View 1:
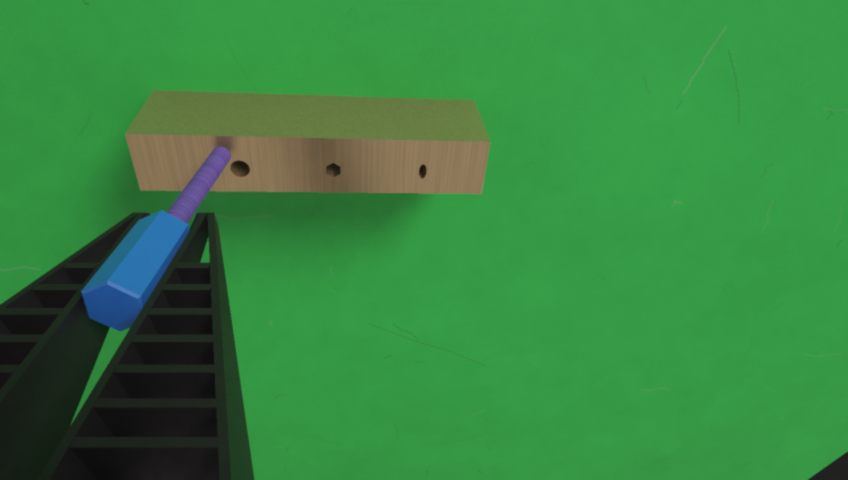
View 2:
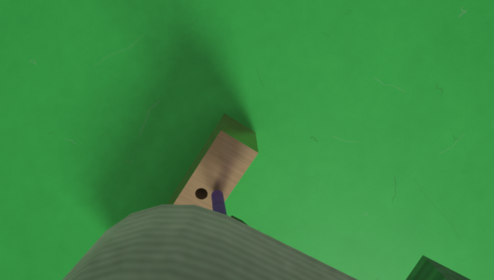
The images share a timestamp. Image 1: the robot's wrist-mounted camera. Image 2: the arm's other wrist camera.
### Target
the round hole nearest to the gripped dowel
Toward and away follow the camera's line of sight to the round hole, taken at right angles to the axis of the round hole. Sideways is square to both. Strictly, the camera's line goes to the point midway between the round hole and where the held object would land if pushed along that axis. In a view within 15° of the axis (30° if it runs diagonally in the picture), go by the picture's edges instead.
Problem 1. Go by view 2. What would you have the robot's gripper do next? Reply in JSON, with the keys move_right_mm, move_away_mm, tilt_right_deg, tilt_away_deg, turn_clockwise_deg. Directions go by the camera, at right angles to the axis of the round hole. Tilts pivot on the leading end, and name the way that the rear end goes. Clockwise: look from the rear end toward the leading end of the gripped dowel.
{"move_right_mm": -7.4, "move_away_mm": 1.9, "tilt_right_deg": -7, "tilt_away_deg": 4, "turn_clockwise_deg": 0}
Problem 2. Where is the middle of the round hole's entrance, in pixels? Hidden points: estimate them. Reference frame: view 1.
(240, 168)
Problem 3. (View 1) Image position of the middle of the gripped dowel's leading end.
(221, 154)
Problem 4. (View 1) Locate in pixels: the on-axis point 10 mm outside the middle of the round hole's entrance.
(235, 185)
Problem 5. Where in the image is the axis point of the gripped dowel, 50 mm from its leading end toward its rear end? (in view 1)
(158, 244)
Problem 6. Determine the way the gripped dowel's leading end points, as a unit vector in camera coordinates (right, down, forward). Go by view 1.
[0.00, -0.55, 0.84]
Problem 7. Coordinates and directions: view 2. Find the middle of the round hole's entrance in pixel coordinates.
(201, 193)
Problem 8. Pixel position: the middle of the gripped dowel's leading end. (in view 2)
(217, 195)
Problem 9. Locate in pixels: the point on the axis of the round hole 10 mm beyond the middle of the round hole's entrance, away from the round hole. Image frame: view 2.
(198, 204)
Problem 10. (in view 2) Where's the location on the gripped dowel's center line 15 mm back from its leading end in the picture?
(219, 210)
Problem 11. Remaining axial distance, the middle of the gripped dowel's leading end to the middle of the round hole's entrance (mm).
2 mm
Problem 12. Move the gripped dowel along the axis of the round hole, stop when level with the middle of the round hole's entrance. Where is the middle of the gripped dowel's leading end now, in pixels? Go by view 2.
(217, 193)
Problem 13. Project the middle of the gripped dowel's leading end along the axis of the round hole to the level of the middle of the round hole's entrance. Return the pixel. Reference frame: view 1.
(223, 151)
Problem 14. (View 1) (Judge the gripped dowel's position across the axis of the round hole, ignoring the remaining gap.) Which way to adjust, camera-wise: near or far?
Far.
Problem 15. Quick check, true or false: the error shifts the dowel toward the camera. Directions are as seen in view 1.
True
